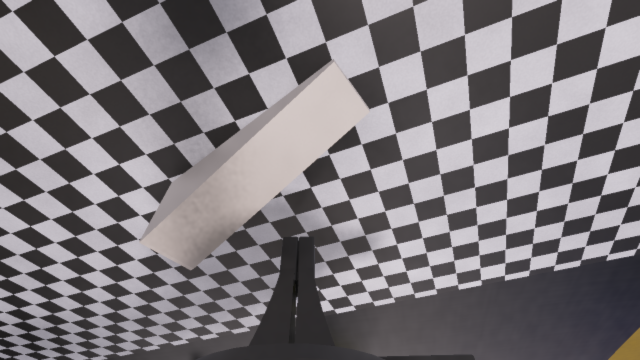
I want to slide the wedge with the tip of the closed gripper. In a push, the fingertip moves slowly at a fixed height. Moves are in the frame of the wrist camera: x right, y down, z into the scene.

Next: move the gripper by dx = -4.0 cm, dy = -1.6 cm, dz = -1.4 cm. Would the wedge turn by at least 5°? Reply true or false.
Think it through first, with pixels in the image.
The push goes from (299, 245) to (204, 214).
In the image, it goes mostly left.
The center of mass is at (235, 180). Projected to the push's height, it's at (231, 193).
The push's line passes below the center of mass.
Pushing left, below the center of mass, turns it clockwise.
Answer: true
